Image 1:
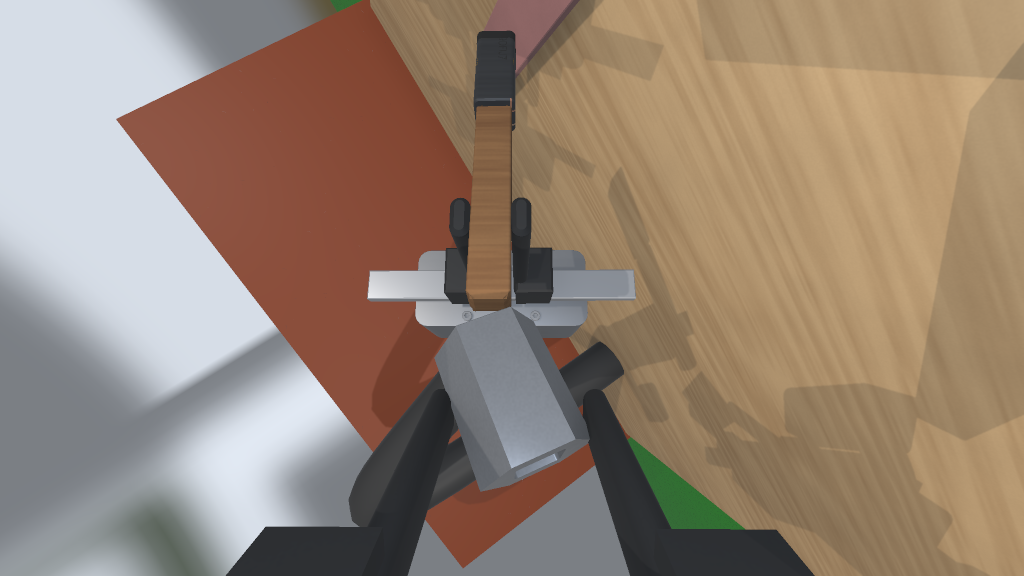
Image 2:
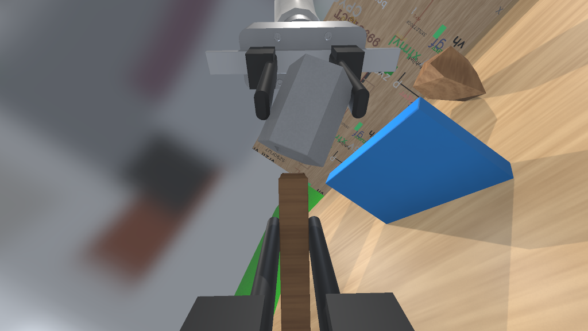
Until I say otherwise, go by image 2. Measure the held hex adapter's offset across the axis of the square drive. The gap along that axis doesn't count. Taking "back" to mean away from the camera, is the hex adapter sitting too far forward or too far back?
too far forward

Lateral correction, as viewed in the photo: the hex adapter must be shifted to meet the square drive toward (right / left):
Right

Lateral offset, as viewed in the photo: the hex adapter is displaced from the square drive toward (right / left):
Left

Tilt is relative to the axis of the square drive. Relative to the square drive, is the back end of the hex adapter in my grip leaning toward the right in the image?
Yes

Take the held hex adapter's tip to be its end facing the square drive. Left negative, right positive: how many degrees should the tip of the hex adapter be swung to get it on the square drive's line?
23°

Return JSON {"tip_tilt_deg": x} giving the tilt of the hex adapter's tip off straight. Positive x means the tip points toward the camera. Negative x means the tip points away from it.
{"tip_tilt_deg": 6}

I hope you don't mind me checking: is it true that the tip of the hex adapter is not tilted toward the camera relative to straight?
No

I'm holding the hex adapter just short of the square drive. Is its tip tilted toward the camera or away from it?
Toward the camera.
